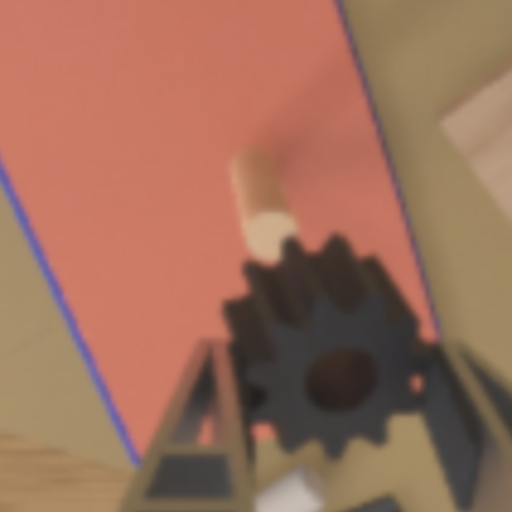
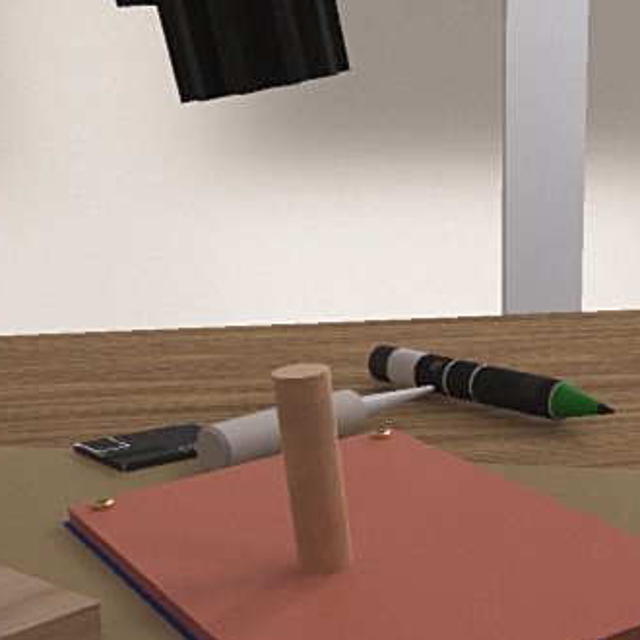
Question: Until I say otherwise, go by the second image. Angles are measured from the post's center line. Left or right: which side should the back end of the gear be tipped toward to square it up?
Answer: Right
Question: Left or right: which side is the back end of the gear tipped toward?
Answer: Left
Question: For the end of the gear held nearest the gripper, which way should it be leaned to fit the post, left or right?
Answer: right
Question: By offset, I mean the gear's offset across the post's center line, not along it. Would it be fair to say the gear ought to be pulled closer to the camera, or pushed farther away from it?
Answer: pushed
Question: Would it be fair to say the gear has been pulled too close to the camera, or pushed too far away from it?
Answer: pulled
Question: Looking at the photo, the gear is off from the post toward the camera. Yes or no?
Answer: Yes
